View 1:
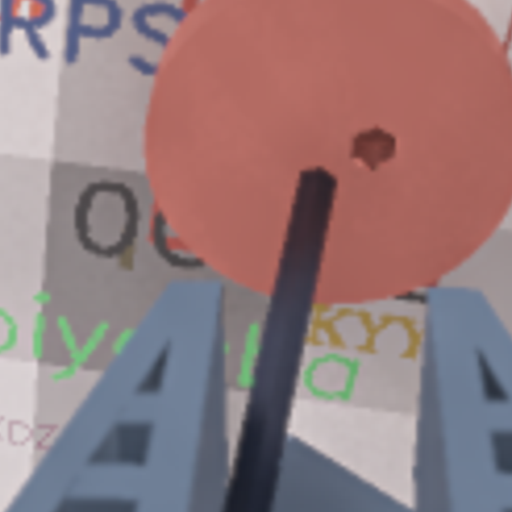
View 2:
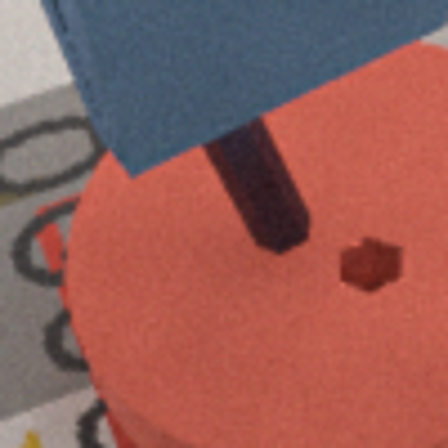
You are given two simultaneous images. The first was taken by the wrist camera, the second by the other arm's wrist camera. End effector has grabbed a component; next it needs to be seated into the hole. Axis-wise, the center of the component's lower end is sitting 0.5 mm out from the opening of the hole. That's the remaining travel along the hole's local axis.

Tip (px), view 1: [317, 181]
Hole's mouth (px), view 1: [373, 148]
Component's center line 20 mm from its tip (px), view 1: [282, 343]
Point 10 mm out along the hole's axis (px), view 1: [378, 210]
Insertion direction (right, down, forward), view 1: [0.00, -0.68, 0.73]
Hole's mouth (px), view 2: [370, 264]
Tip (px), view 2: [285, 233]
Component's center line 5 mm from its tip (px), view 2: [259, 183]
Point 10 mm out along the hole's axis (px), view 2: [353, 163]
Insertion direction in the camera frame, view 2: [0.03, 0.61, 0.79]
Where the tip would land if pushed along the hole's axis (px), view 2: [286, 237]
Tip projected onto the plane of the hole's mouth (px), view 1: [317, 178]
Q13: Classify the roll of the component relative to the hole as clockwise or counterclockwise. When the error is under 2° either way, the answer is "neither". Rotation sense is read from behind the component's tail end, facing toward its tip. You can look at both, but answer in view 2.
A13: Clockwise
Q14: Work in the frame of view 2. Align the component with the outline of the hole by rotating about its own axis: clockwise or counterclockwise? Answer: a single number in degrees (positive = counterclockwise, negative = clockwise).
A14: 7
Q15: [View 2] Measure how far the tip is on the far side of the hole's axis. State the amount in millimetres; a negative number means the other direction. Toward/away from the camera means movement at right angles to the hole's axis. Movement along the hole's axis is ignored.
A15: 3
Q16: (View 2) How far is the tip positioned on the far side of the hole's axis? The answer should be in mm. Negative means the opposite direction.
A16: 3
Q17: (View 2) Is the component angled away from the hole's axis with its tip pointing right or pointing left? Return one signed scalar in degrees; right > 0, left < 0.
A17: 10
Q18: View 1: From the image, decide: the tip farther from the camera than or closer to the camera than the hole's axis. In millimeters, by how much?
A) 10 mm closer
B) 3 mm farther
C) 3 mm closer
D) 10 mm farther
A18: B
